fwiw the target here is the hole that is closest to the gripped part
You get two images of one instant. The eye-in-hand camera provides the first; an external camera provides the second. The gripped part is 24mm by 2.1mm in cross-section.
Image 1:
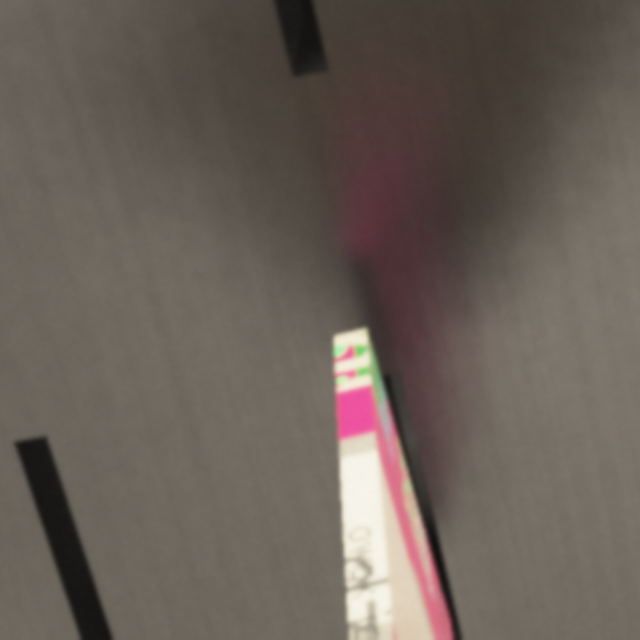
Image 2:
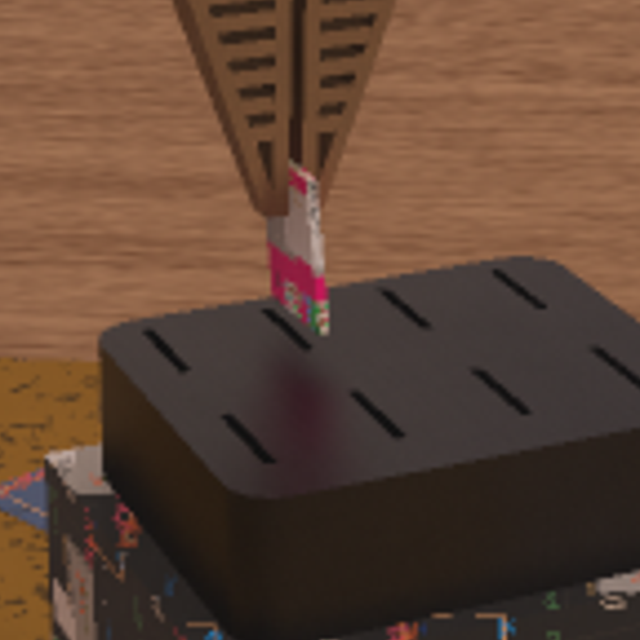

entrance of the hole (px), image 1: (417, 519)
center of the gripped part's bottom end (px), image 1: (394, 483)
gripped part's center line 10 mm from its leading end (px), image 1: (403, 578)
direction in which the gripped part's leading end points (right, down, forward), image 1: [-0.08, -0.35, 0.93]
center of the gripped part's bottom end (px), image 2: (300, 315)
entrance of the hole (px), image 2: (287, 329)
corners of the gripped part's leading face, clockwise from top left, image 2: (272, 297), (282, 294), (329, 333), (319, 336)
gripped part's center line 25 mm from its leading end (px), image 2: (290, 195)
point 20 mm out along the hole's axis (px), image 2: (285, 233)
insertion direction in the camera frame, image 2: [0.00, 0.98, 0.19]
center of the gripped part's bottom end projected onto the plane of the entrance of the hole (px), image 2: (301, 341)
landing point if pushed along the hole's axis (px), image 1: (394, 437)
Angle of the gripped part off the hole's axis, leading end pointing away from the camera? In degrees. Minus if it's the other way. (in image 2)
+1
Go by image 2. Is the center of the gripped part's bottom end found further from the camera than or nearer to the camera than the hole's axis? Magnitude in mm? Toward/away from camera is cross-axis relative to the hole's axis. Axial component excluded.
nearer, 7 mm
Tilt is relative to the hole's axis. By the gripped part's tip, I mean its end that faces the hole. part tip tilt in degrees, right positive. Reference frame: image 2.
4
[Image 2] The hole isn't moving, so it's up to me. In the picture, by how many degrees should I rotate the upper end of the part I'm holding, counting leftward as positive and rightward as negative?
-4°
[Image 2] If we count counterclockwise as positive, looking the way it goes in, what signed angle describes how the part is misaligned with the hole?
2°
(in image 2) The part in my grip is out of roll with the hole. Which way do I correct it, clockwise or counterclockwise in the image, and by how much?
Clockwise, by 2°.
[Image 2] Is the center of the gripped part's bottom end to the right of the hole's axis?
yes
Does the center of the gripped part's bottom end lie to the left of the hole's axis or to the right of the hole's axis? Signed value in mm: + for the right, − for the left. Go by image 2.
+3
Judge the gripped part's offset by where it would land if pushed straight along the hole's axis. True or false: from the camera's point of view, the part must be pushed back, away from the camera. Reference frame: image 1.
True
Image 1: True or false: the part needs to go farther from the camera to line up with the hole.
True
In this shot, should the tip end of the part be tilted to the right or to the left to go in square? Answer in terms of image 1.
It should be tilted to the right.
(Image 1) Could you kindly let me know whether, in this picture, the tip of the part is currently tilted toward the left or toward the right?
The tip is tilted toward the left.
